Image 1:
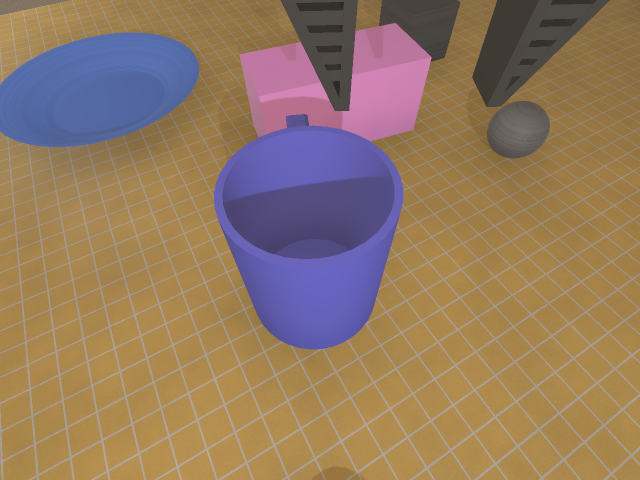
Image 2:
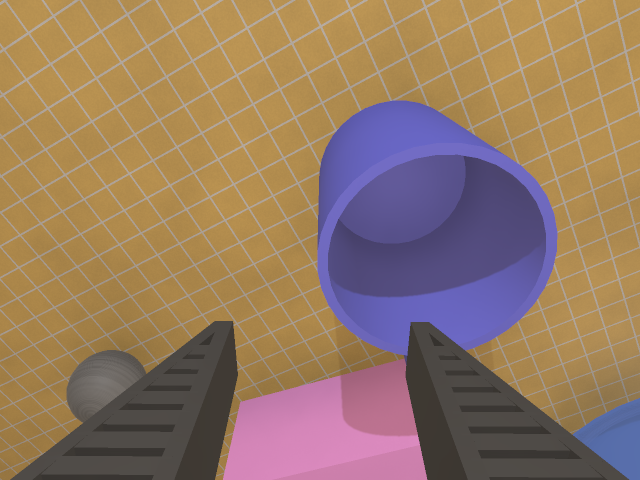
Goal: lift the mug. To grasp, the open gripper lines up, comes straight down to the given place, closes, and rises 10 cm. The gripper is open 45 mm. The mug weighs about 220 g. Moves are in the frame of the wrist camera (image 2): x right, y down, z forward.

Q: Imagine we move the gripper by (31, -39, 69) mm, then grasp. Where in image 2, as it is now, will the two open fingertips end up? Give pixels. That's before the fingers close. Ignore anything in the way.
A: (342, 214) and (451, 214)

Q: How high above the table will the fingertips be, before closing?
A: 51 mm

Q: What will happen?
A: A finger hits the mug on the way in.

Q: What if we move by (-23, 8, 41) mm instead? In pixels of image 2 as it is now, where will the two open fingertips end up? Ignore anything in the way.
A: (191, 343) and (319, 343)

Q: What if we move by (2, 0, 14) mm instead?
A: (250, 337) and (404, 337)

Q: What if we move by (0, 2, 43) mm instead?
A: (258, 326) and (384, 327)

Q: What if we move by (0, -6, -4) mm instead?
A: (232, 327) and (410, 327)

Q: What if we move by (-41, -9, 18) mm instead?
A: (108, 304) and (258, 304)

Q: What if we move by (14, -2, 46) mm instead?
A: (298, 313) and (422, 314)
